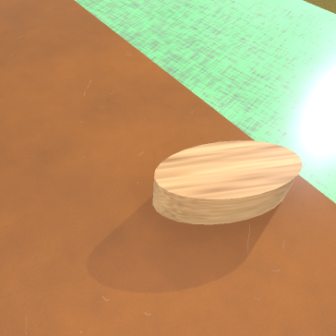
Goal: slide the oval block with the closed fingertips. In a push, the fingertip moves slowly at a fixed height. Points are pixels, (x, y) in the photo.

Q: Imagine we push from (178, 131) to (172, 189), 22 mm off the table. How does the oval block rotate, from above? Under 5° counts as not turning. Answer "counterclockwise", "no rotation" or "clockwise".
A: counterclockwise
